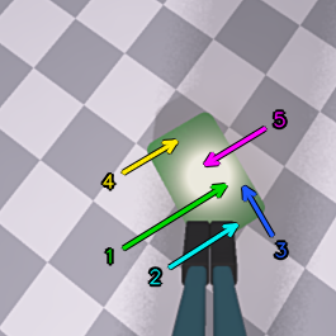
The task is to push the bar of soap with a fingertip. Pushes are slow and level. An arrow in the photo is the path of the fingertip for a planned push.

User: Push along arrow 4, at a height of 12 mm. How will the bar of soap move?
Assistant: It slides, and turns clockwise by about 25° (seen from above).
